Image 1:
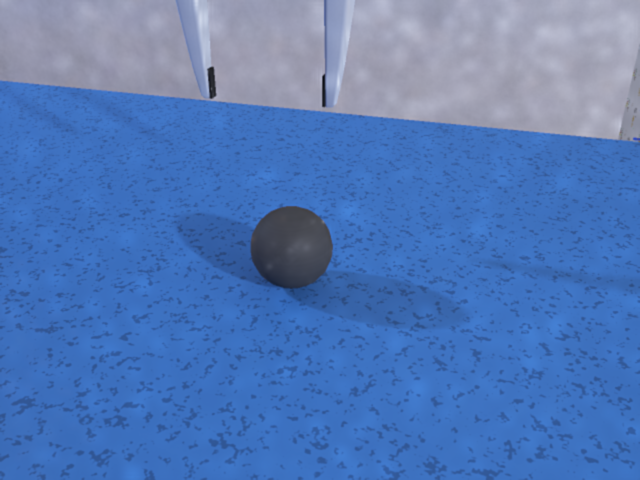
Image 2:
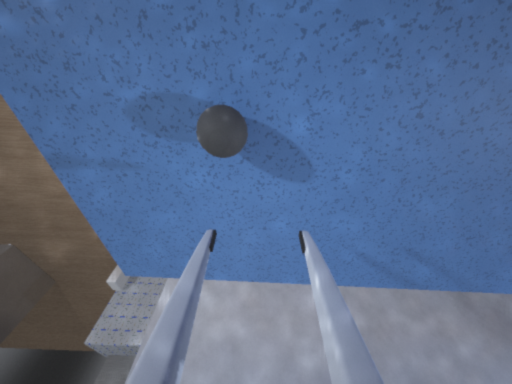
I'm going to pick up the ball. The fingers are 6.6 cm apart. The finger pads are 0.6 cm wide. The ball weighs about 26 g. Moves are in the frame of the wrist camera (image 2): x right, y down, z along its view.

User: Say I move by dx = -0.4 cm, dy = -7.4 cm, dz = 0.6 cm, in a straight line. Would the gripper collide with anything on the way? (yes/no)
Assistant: yes

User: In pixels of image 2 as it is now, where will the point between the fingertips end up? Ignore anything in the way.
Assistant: (252, 142)

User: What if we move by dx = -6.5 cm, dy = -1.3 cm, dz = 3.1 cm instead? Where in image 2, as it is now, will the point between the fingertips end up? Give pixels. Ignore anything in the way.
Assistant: (189, 211)

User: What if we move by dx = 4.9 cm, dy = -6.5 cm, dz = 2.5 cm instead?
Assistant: (309, 157)

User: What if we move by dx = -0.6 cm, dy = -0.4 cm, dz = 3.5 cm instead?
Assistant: (250, 219)

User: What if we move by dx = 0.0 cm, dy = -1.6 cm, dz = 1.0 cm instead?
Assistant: (257, 210)

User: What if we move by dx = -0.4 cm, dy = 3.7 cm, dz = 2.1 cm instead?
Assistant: (252, 267)

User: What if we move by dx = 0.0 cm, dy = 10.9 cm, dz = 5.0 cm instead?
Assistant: (257, 323)

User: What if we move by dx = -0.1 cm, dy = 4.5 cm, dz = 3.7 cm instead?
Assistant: (255, 269)

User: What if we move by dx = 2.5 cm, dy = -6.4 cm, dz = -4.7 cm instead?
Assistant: (302, 133)
